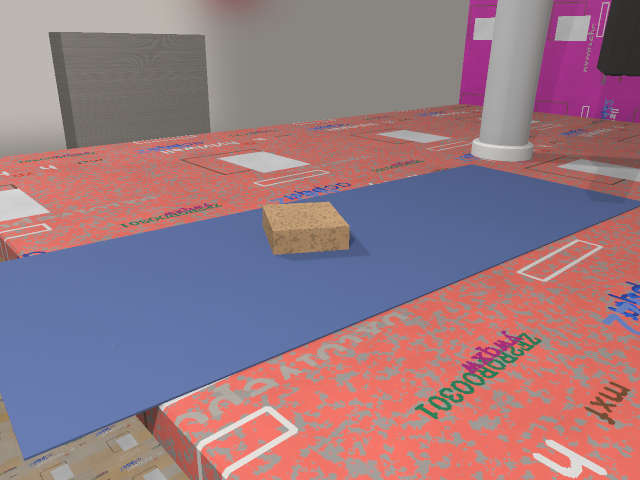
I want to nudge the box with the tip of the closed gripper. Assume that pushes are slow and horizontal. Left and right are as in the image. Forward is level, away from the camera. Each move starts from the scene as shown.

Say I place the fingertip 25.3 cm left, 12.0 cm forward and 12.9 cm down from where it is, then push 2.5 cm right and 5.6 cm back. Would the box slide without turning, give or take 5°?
No.

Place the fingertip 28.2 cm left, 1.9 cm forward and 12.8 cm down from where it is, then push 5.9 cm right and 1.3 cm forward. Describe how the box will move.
It slides, and turns counterclockwise by about 25° (seen from above).

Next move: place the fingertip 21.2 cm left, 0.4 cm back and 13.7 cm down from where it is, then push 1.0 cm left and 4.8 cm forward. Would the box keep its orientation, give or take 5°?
No

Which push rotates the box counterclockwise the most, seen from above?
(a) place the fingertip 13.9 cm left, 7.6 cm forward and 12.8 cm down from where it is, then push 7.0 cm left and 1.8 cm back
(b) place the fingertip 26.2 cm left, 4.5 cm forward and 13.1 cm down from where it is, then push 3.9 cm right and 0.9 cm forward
(b)

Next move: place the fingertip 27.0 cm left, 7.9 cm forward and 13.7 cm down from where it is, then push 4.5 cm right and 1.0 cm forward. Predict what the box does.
It slides, and turns clockwise by about 35° (seen from above).

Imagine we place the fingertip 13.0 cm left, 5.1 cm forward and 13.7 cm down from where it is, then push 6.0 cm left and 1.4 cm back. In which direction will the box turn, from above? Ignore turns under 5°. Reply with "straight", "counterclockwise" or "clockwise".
clockwise
